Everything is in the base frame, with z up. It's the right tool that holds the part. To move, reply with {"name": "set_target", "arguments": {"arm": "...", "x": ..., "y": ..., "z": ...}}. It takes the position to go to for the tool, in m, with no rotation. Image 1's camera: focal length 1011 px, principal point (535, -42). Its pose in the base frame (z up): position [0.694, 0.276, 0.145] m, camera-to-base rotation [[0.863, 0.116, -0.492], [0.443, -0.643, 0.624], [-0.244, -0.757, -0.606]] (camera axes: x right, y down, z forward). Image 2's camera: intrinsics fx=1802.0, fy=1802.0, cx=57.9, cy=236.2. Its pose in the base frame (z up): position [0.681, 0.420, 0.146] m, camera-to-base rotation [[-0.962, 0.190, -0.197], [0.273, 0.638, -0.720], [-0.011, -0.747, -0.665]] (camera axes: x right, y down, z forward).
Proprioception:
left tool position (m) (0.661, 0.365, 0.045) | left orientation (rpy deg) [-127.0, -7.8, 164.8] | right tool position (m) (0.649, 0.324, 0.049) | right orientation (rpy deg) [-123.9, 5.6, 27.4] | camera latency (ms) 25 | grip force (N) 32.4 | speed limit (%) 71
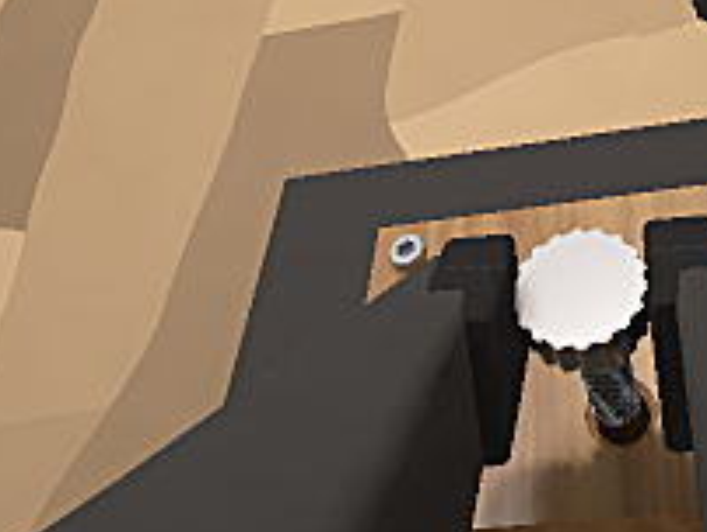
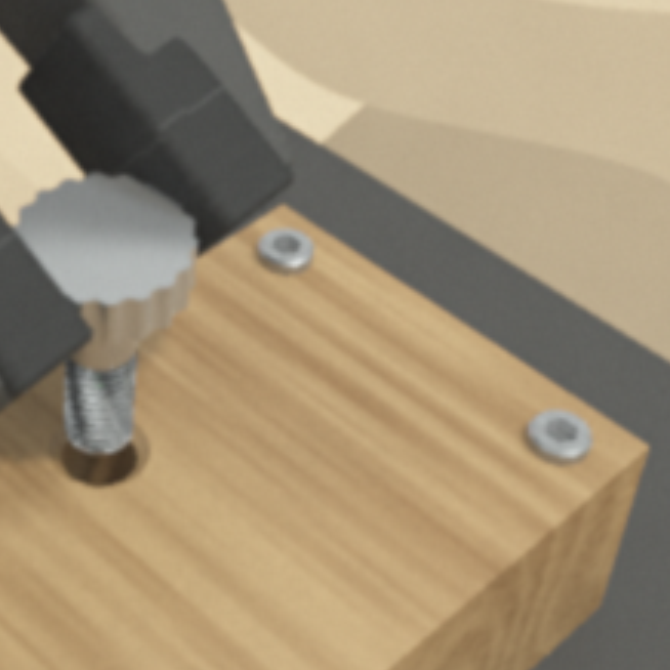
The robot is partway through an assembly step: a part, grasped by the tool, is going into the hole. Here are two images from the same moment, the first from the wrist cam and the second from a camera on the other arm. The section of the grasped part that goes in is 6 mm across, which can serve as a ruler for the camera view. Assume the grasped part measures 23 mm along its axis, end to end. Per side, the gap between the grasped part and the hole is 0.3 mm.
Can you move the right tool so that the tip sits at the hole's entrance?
{"name": "set_target", "arguments": {"arm": "right", "x": 0.649, "y": 0.324, "z": 0.046}}

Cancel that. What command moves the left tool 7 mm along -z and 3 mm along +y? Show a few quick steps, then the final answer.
Now at (0.661, 0.365, 0.045)
Move by (0.000, 0.003, -0.007)
x: 0.661 + 0.000 = 0.661
y: 0.365 + 0.003 = 0.368
z: 0.045 - 0.007 = 0.038
=> {"name": "set_target", "arguments": {"arm": "left", "x": 0.661, "y": 0.368, "z": 0.038}}
